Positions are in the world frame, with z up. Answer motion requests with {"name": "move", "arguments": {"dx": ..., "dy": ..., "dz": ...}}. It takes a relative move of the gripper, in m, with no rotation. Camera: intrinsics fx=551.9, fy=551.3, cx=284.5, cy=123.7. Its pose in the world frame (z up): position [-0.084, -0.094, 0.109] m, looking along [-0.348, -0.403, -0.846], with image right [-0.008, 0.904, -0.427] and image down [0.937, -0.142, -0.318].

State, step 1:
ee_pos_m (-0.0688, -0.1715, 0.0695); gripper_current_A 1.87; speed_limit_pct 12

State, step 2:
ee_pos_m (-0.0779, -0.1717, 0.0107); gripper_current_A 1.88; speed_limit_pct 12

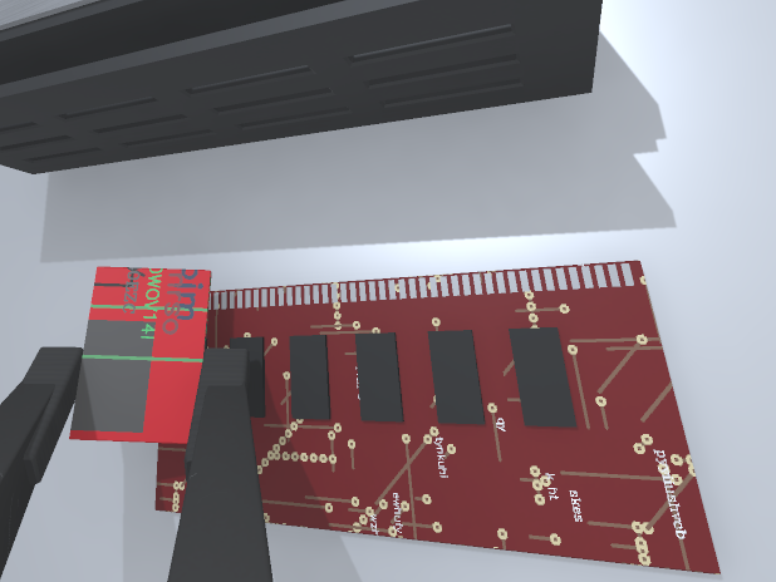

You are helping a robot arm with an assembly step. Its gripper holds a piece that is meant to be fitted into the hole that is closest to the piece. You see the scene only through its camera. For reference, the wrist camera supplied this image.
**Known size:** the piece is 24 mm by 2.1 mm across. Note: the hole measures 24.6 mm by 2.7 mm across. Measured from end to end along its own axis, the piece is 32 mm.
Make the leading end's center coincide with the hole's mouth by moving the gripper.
{"name": "move", "arguments": {"dx": -0.0291, "dy": 0.0000, "dz": 0.0000}}
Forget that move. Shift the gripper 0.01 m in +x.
{"name": "move", "arguments": {"dx": 0.0100, "dy": 0.0000, "dz": 0.0000}}
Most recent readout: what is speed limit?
12%
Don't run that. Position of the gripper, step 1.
(-0.0688, -0.1715, 0.0695)
